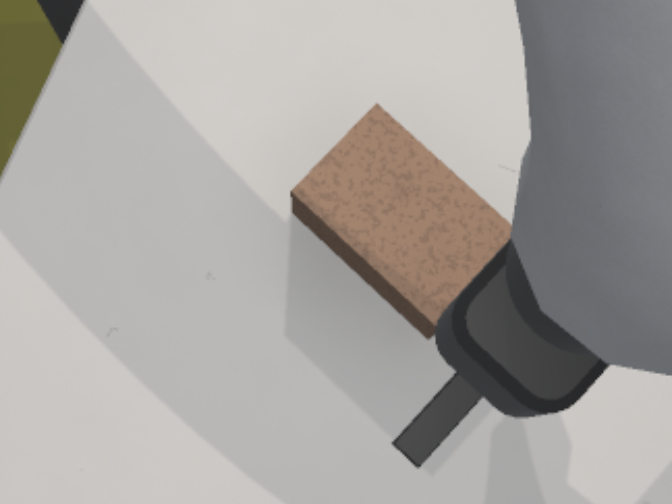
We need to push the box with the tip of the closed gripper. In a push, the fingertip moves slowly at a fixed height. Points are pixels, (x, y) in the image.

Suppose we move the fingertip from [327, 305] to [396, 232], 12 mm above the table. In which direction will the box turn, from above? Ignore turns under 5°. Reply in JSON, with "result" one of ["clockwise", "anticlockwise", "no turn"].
{"result": "no turn"}
